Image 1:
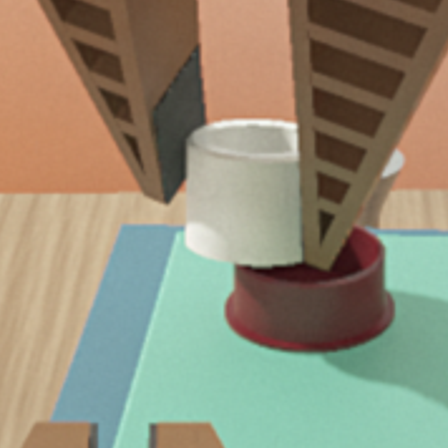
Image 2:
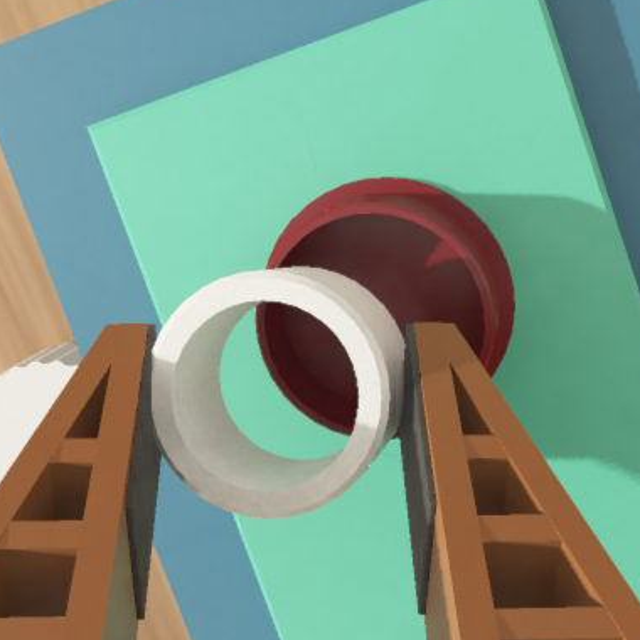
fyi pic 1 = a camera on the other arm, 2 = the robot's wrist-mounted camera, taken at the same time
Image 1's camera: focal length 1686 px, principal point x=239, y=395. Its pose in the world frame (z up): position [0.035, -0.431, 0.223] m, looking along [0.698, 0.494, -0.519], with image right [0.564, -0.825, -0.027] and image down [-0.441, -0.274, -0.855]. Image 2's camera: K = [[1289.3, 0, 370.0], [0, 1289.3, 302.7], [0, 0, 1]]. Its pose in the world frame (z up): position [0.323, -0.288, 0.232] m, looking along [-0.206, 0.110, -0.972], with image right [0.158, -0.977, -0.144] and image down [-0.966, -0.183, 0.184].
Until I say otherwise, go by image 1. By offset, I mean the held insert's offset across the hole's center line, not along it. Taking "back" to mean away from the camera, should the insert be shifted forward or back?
back
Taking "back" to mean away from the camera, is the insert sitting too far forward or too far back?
too far forward
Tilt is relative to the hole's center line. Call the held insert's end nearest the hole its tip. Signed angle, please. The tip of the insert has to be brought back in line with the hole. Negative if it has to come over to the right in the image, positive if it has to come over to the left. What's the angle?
-3°
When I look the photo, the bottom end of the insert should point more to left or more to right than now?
right
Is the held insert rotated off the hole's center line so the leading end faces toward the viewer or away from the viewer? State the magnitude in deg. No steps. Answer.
7° toward
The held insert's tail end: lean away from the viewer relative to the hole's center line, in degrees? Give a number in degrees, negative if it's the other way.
7
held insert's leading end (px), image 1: x=255, y=241
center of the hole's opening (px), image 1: x=309, y=250
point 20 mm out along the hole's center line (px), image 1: x=308, y=155
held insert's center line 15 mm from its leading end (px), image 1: x=258, y=166
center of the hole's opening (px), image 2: x=373, y=324
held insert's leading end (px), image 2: x=301, y=376
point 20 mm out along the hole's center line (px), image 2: x=347, y=360
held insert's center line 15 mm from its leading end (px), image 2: x=275, y=390
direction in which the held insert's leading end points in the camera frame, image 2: [0.14, -0.05, 0.99]
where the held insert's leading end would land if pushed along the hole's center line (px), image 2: x=306, y=370
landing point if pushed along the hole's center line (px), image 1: x=256, y=255
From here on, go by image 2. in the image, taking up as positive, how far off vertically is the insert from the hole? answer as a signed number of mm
-6.3 mm
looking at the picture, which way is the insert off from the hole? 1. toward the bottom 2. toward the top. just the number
1
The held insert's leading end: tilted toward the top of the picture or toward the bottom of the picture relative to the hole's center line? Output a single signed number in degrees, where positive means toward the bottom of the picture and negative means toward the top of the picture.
8
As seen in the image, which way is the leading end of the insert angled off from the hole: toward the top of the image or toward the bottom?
bottom
